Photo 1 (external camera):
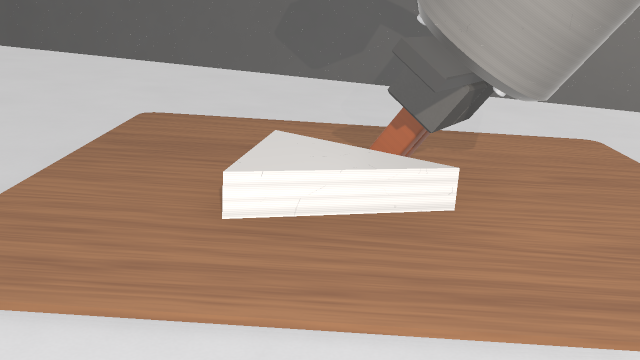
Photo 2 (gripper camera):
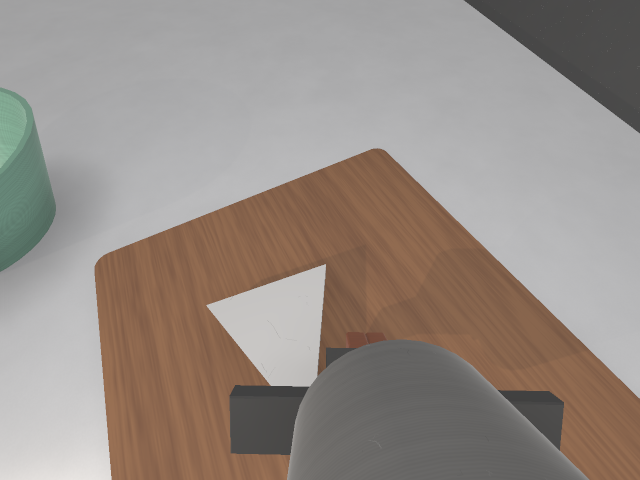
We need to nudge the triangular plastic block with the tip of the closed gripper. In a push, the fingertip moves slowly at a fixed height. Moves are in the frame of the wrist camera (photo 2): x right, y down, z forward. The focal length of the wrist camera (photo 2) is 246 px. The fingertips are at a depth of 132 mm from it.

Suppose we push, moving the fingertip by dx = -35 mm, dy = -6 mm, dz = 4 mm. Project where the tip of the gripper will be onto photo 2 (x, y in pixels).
[299, 329]

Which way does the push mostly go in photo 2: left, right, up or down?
left

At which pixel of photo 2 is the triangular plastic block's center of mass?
[282, 328]

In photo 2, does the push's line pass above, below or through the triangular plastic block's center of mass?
Through it

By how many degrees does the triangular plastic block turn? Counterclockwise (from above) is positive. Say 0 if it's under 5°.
0

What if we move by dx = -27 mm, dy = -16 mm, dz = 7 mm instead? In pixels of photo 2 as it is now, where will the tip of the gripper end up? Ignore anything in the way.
[314, 308]
